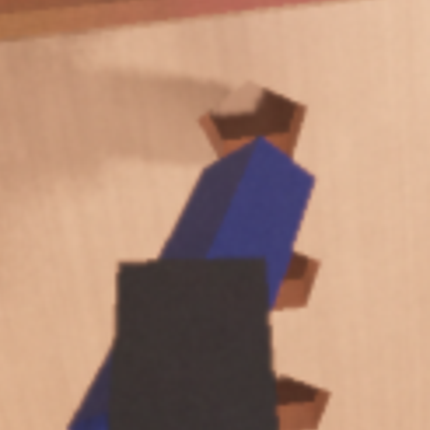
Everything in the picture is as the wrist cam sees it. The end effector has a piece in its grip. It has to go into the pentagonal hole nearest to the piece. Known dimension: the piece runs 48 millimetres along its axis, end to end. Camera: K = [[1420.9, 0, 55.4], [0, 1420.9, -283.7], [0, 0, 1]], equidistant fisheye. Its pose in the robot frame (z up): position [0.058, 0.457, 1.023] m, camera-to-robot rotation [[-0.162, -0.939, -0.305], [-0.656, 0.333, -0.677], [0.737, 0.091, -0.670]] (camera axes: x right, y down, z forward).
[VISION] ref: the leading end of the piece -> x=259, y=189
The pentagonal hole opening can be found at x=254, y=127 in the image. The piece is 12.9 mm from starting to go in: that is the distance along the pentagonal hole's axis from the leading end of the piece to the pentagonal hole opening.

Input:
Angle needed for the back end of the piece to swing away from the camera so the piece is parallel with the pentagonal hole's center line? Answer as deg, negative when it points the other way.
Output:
11
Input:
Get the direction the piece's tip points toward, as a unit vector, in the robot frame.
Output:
[-0.19, -0.89, -0.41]
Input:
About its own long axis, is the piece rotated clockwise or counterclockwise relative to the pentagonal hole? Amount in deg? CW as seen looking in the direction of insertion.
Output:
6 degrees clockwise
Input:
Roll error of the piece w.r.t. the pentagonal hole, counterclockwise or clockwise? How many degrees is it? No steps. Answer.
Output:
6 degrees clockwise
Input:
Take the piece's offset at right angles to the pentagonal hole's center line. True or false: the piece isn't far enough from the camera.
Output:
True
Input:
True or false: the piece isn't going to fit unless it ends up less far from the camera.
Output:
False
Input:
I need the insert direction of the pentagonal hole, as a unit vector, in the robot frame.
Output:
[0.00, -0.79, -0.61]
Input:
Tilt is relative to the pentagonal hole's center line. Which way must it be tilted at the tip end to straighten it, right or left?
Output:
left
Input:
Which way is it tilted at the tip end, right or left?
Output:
right
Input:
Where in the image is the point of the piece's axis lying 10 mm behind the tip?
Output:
x=241, y=234
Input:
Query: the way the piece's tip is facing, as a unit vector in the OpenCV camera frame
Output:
[0.31, -0.15, 0.94]
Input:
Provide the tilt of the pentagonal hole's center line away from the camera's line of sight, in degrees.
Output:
35
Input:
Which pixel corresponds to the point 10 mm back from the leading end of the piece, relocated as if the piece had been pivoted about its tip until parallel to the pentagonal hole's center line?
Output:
x=264, y=248
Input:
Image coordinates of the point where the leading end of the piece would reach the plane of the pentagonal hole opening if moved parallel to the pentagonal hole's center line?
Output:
x=253, y=121
